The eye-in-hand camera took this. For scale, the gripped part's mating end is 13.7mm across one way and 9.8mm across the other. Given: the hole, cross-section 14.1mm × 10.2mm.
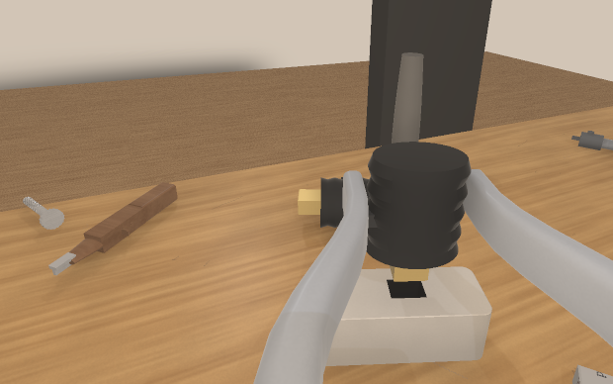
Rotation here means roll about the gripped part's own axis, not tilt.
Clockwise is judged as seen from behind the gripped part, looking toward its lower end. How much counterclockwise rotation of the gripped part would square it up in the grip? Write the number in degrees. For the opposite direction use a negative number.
0
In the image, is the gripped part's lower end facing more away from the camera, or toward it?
Away
